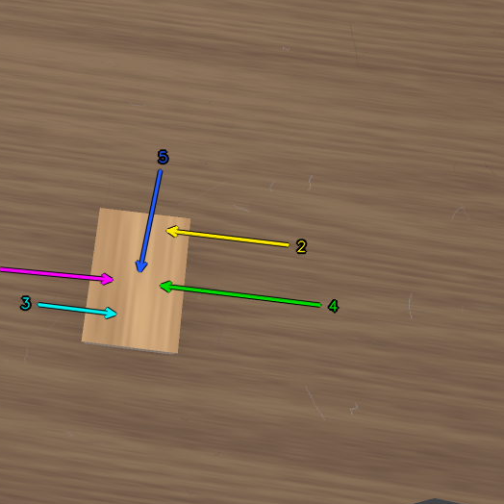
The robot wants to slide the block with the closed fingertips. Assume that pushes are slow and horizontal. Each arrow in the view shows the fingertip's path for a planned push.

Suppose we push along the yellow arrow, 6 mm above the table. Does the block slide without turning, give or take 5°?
No.
